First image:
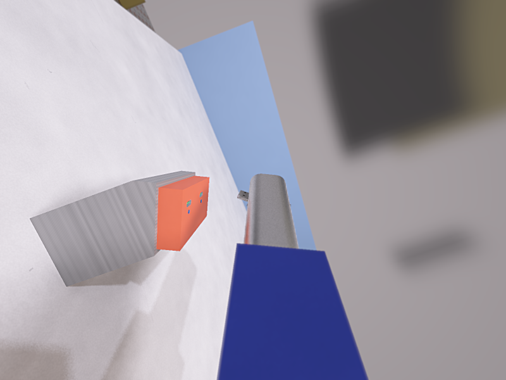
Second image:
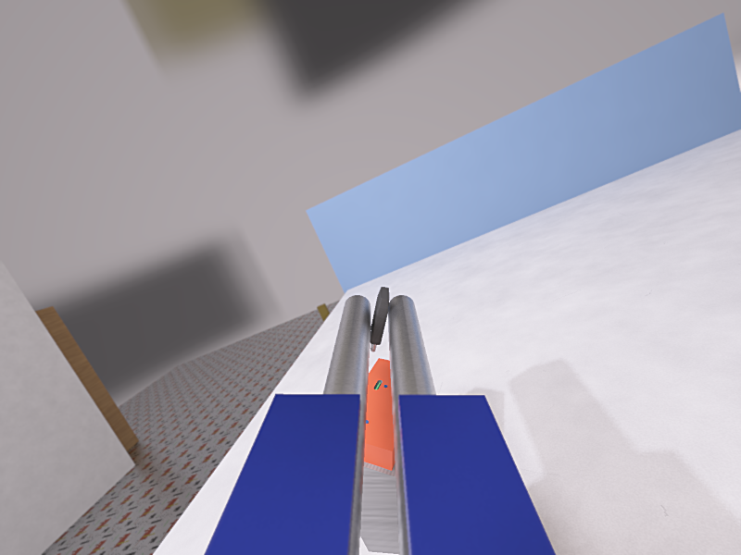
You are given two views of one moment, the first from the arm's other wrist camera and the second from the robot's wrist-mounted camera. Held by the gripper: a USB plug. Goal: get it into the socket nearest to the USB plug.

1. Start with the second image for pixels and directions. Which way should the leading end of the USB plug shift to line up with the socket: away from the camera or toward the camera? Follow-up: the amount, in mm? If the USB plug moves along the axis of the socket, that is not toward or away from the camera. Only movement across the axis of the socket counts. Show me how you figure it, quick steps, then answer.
The second image: tip at (373, 346), socket at (378, 384)
The first image: tip at (238, 194), socket at (201, 194)
Let g be the gap along the axis, d the offset away from the second image's camera, and s the offset to the right in the second image
s ≈ -2.5 mm
In the second image it looks 18.2 mm out along the axis: 0.79 g + 0.61 d + 0.01 s = 18.2
In the first image it looks 21.9 mm out along the axis: 0.98 g + 0.17 d + 0.11 s = 21.9
Solving: g = 22.5 mm, d = 0.7 mm
=> 0.7 mm toward

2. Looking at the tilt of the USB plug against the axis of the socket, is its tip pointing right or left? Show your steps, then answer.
Tip at (373, 346)
30 mm back along its center line: (384, 296)
If it were straight, that would be at (373, 291)
The difference has a component of 11.0 px right
At about 2.16 px/mm, that's 11.0 / 2.16 = 5.1 mm
Its tail end leans asin(5.1 / 30) = 10° that way, so its tip points left
=> left

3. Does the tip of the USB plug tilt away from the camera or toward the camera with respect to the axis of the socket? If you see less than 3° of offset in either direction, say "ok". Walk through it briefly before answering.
Tip at (373, 346)
30 mm back along its center line: (384, 296)
If it were straight, that would be at (373, 291)
The difference has a component of 3.7 px toward the camera
At about 0.82 px/mm, that's 3.7 / 0.82 = 4.5 mm
Its tail end leans asin(4.5 / 30) = 9° that way, so its tip points away from the camera
=> away

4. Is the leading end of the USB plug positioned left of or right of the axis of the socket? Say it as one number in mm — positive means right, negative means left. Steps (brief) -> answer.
Tip at (373, 346), socket at (378, 384)
Gap along the axis ≈ 22.5 mm
Pushed straight in, it lands at (373, 384)
Its miss has a component of 4.9 px left
Scale that way ≈ 1.91 px/mm
Offset = 4.9 / 1.91 = 2.6 mm
=> -2.6

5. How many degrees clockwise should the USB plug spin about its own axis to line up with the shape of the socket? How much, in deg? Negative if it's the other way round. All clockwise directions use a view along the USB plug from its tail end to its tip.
20

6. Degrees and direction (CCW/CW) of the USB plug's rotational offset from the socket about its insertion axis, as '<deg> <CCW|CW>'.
20 CCW

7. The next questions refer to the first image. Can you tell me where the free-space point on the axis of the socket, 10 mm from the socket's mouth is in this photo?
(217, 196)

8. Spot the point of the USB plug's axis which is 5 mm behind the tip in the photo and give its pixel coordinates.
(246, 196)

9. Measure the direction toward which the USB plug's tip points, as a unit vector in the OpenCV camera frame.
[-0.95, -0.32, 0.02]

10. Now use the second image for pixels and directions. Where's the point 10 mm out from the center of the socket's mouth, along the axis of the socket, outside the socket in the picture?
(378, 368)

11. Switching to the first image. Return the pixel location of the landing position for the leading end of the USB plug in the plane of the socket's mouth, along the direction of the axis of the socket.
(201, 190)

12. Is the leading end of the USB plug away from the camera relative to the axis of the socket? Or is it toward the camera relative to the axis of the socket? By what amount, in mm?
0.9 mm toward

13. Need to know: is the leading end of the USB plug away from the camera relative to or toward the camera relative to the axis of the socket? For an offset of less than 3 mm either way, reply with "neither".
neither
